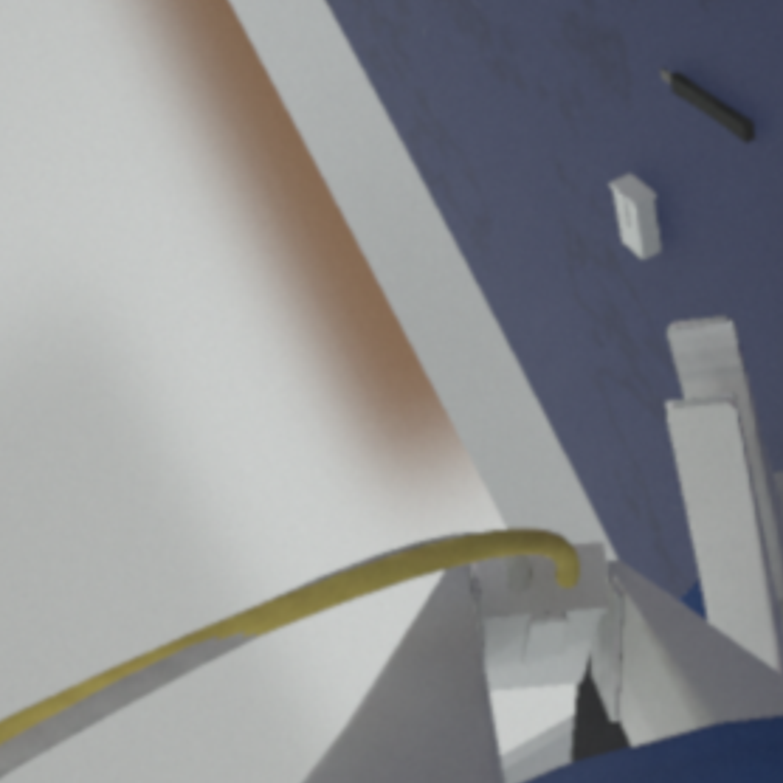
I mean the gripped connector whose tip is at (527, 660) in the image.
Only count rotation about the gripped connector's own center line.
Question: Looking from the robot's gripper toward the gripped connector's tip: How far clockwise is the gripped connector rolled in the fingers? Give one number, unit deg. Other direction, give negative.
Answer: -5
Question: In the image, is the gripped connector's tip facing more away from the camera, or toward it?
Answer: Away
